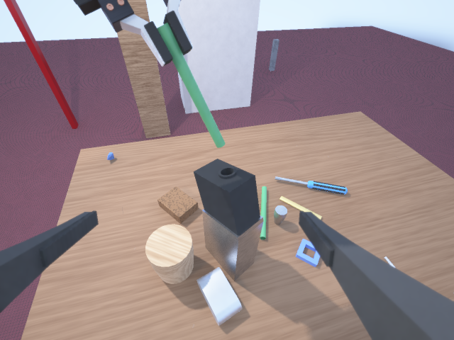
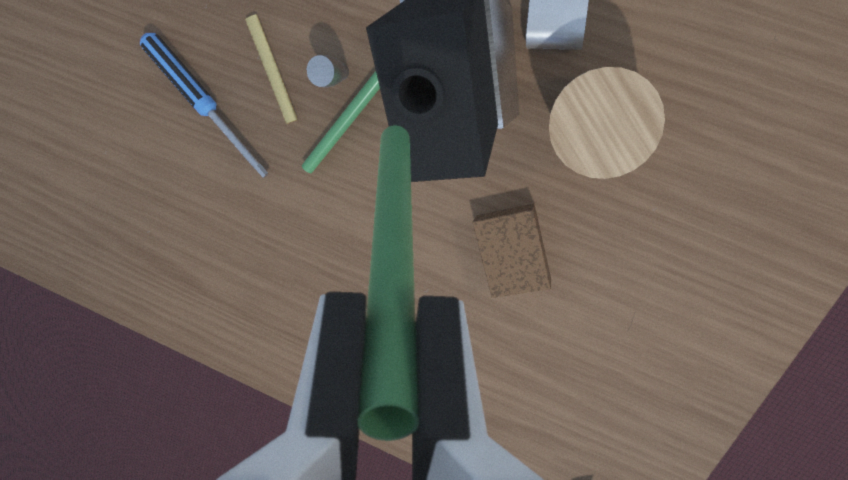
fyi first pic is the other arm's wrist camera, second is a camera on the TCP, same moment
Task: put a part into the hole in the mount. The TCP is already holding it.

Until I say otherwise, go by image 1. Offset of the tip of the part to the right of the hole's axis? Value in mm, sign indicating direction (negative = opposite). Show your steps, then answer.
Tip at [220, 144], hole at [227, 171]
Gap along the axis ≈ 29.8 mm
Pushed straight in, it lands at [225, 168]
Its miss has a component of 1.2 px to the left
Scale that way ≈ 0.91 px/mm
Offset = 1.2 / 0.91 = 1.3 mm
Answer: -1.3
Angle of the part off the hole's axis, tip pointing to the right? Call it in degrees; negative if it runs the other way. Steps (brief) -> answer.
Tip at [220, 144]
50 mm back along its center line: [199, 101]
If it were straight, that would be at [211, 96]
The difference has a component of 12.5 px to the left
At about 1.08 px/mm, that's 12.5 / 1.08 = 11.6 mm
Its tail end leans asin(11.6 / 50) = 13° that way, so its tip points to the right
Answer: 13
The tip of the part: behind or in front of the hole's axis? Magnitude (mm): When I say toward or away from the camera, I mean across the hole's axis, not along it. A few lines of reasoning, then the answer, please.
Image 1: tip at [220, 144], hole at [227, 171]
Image 2: tip at [395, 139], hole at [417, 94]
Let g be the gap along the axis, d the offset away from image 1's camera, and s the offset to the right in image 1
s ≈ -1.3 mm
In image 1 it looks 28.6 mm out along the axis: 0.86 g + 0.52 d = 28.6
In image 2 it looks 16.5 mm out along the axis: 0.38 g + 0.91 d + 0.17 s = 16.5
Solving: g = 29.6 mm, d = 6.0 mm
Answer: Behind, 6.0 mm
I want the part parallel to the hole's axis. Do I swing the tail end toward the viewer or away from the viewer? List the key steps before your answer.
If it were straight, the part would be seen about 66° from end-on
It's seen about 61° from end-on
Its tail end leans 66 - 61 = 5° toward the viewer, so its tip points away from the viewer
Answer: Away
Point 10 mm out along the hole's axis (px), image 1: [225, 163]
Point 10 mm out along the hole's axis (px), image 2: [411, 103]
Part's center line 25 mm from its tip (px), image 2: [394, 172]
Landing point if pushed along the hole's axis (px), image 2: [414, 109]
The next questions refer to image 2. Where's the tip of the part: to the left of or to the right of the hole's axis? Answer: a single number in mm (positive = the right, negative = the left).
-1.2
